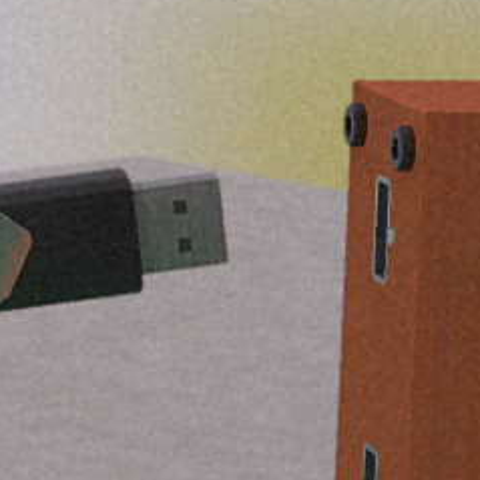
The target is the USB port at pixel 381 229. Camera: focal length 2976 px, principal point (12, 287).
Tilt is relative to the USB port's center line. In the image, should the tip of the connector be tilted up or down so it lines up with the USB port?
down
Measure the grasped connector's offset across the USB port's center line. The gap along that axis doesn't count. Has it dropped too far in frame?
No
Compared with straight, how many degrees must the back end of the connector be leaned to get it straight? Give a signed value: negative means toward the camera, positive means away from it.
-8°
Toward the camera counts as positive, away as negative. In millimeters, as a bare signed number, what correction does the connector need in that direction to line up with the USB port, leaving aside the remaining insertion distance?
12.8
